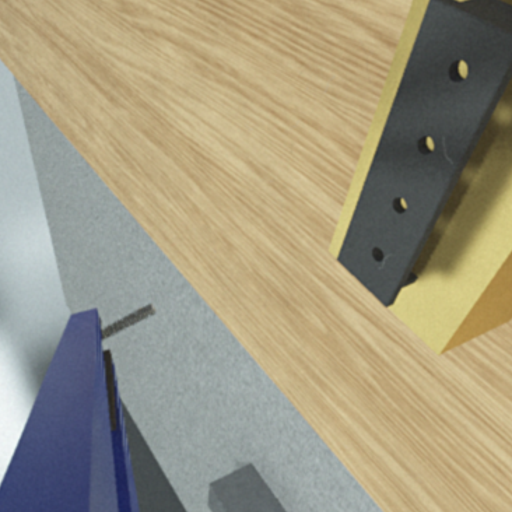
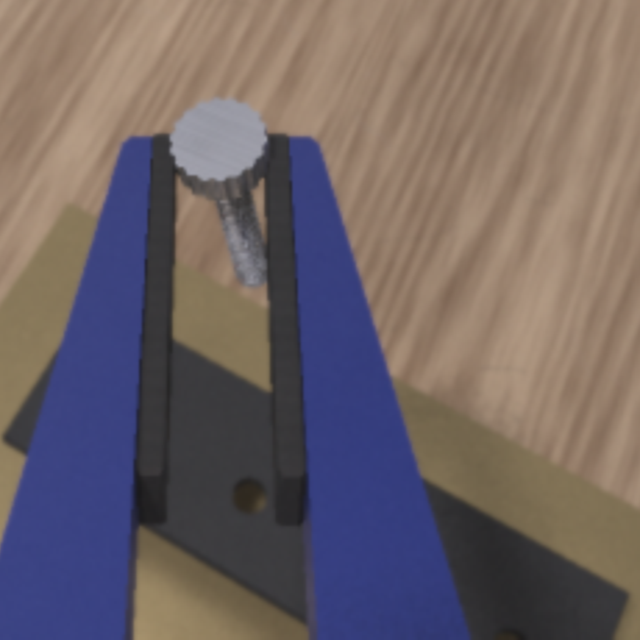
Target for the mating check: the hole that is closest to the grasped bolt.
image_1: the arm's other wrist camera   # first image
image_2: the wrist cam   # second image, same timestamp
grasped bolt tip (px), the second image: (253, 272)
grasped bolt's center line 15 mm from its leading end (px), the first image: (107, 331)
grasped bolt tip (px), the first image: (153, 308)
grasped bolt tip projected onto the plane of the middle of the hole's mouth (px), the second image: (243, 493)
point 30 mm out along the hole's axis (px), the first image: (321, 237)
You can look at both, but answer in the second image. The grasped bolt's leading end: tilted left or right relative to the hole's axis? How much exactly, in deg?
right, 8°
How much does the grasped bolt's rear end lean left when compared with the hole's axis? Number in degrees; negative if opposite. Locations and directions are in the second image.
8
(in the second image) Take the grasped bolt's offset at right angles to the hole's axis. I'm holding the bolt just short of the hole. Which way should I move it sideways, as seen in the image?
Right.
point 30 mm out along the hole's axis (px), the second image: (252, 438)
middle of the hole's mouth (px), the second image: (249, 495)
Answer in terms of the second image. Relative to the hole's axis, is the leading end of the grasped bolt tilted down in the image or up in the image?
down
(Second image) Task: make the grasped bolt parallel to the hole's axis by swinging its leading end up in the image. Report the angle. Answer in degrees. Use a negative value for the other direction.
6
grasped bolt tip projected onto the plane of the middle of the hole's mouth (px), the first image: (398, 207)
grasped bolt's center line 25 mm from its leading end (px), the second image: (220, 148)
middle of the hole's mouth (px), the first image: (399, 205)
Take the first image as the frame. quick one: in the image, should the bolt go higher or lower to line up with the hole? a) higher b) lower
a
